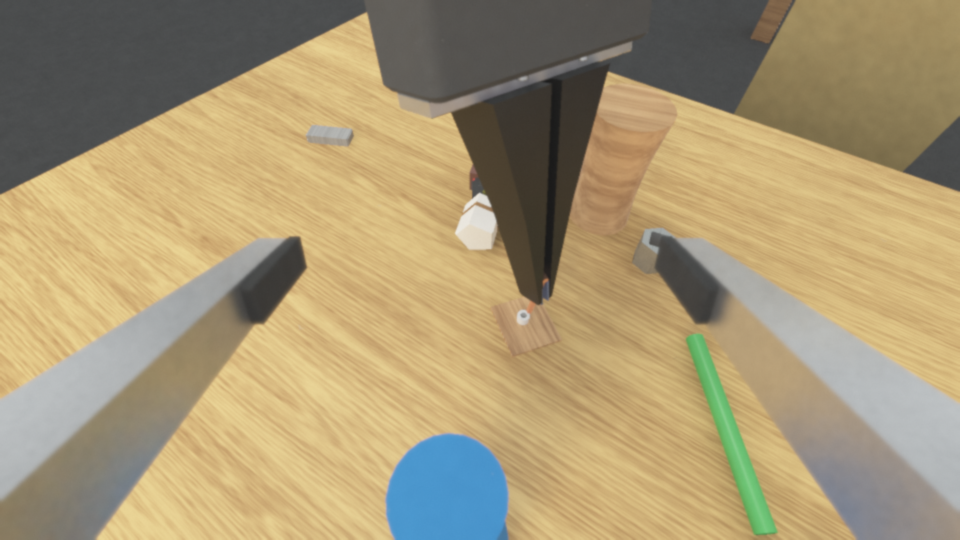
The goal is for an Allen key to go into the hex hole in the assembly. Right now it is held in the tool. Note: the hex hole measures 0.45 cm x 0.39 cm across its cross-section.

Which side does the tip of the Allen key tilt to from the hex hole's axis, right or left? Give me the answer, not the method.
Left
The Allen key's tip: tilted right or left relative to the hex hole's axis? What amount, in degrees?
Left, 7°
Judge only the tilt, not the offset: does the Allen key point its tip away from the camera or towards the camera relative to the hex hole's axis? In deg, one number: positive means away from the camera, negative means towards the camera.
-4
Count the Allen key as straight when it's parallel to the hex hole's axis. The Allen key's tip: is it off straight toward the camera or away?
Toward, by 4°.
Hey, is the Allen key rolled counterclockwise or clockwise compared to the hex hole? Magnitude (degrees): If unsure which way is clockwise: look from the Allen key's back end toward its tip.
Unclear from this view: probably between 18° clockwise and 27° counterclockwise. A closer look or another angle would help.
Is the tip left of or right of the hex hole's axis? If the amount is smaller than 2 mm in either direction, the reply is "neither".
Right
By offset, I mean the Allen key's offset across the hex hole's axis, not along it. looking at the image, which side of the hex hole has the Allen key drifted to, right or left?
right
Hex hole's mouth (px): (523, 315)
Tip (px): (529, 311)
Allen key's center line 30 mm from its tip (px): (542, 282)
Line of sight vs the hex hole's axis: 32°
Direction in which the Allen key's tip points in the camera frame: [-0.17, 0.62, 0.77]
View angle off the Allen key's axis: 37°
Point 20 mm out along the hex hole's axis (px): (527, 297)
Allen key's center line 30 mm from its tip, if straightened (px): (535, 283)
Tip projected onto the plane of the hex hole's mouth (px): (528, 315)
